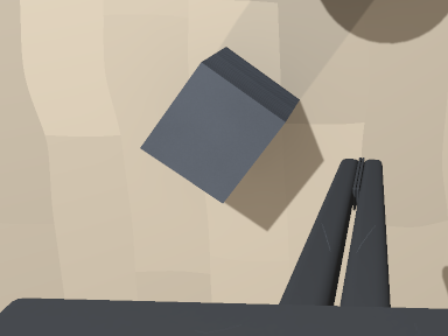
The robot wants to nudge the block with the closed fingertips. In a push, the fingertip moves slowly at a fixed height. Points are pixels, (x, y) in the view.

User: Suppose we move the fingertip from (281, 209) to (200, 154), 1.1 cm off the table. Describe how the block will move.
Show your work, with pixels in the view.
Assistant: In the view, it goes mostly left.
The center of mass is at (224, 122). Projected to the push's height, it's at (228, 118).
The push's line passes below the center of mass.
Pushing left, below the center of mass, turns it clockwise.
Answer: It slides, and turns clockwise by about 35° (seen from above).
